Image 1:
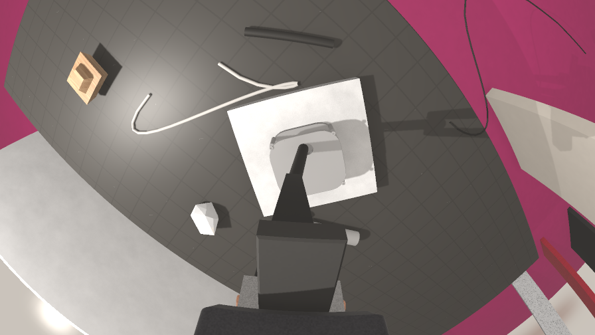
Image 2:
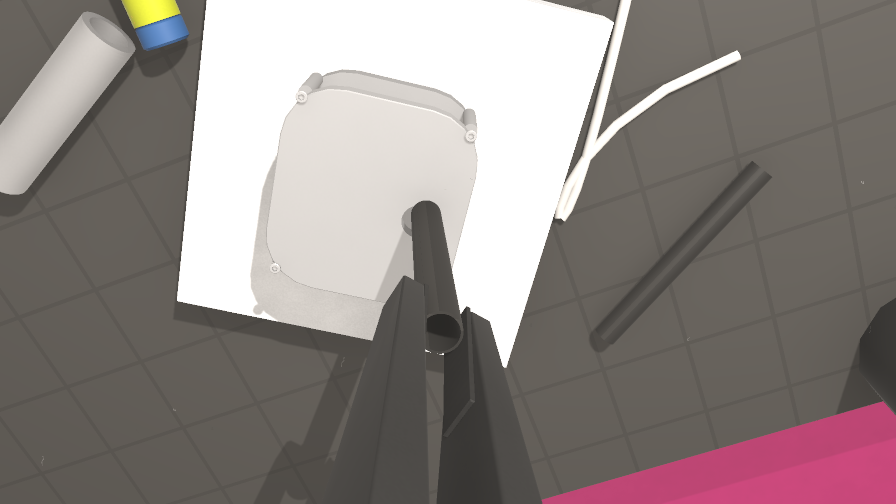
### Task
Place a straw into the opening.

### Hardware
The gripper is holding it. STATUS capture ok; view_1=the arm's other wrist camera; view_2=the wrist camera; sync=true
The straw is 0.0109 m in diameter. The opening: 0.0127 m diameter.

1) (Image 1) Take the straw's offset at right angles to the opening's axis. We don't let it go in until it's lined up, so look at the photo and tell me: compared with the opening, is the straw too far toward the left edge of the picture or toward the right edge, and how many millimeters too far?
Toward the left edge, 4 mm

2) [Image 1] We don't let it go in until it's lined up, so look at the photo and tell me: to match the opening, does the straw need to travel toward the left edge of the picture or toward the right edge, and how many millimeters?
Toward the right edge, 4 mm

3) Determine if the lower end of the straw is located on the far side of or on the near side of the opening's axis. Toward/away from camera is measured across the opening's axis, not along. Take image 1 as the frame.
Near side

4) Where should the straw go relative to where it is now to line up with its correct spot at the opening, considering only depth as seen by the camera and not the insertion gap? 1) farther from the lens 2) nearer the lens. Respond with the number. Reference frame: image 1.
1

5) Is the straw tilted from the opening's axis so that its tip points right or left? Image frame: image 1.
Right

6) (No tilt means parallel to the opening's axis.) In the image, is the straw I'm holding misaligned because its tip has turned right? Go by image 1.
Yes

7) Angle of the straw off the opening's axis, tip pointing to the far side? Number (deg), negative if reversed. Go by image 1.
1
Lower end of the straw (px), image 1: (303, 148)
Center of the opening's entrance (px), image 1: (307, 149)
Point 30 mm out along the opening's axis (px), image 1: (308, 160)
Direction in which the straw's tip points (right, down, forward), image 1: [0.11, -0.39, 0.91]
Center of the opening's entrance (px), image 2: (418, 221)
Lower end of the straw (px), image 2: (426, 214)
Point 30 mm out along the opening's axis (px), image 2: (415, 255)
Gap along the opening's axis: 0.1 cm
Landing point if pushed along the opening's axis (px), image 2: (426, 214)
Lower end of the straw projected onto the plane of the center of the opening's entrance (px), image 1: (303, 148)
